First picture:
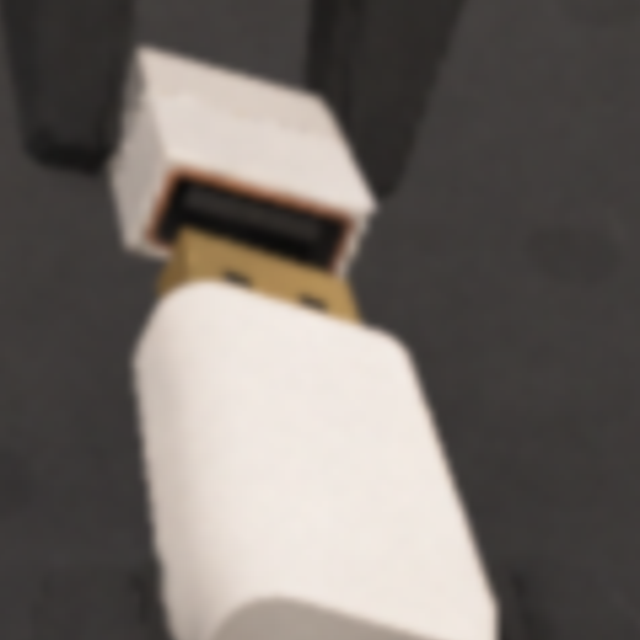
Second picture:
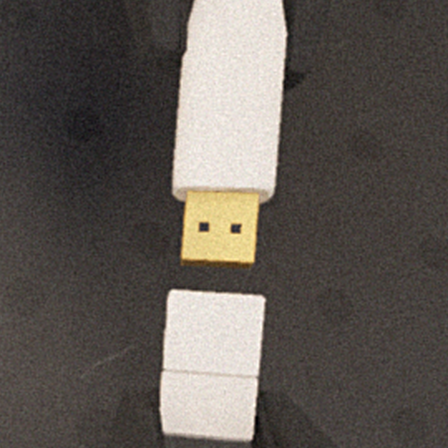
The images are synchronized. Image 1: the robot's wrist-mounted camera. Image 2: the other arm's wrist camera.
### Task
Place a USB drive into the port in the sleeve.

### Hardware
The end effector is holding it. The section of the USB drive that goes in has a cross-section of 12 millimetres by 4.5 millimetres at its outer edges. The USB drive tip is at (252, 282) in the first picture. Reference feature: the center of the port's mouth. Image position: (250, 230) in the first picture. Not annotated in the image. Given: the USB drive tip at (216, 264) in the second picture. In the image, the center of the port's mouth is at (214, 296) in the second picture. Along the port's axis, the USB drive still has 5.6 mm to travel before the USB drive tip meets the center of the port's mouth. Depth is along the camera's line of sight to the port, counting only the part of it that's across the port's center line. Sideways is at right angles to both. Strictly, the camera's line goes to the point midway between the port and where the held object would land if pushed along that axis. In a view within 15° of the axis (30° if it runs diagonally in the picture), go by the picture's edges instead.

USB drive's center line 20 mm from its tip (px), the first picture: (286, 430)
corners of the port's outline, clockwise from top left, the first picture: (175, 170), (350, 220), (322, 287), (150, 239)
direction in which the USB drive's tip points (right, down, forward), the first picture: [0.02, -0.56, 0.83]
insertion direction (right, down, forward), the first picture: [0.01, -0.51, 0.86]
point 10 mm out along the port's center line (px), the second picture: (219, 236)
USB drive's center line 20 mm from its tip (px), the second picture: (225, 149)
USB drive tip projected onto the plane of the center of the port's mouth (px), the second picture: (213, 297)
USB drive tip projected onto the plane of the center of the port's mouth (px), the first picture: (242, 250)

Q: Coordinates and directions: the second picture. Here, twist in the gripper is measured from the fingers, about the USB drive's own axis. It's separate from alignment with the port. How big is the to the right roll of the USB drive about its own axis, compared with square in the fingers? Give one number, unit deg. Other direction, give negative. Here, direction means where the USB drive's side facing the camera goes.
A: -18

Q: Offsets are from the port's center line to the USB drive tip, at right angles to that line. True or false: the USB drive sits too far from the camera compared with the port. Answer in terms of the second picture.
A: True

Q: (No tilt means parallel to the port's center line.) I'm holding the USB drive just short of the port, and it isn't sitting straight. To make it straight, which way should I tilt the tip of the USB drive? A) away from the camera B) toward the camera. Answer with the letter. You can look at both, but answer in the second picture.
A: A

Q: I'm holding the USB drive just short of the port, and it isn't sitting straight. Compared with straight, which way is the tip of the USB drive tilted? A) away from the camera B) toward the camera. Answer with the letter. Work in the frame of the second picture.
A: B

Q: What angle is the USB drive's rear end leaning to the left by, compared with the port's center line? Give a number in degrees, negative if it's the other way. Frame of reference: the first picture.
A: 2
